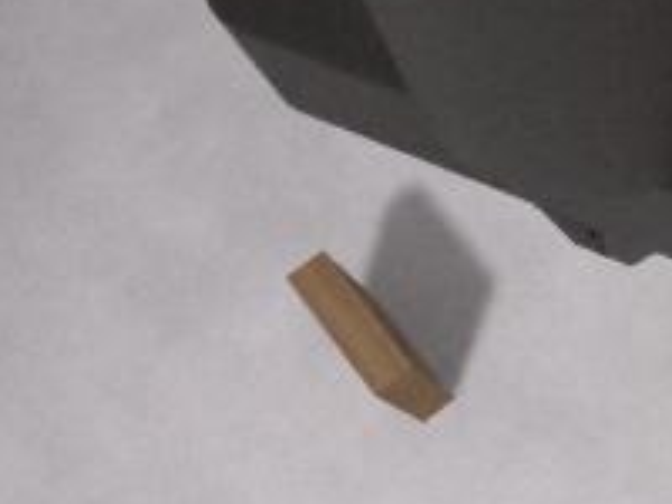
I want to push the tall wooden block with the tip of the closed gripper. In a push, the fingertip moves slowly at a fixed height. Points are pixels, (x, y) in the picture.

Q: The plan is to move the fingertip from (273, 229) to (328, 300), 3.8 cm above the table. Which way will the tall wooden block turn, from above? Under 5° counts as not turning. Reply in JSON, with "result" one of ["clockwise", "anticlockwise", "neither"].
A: {"result": "neither"}
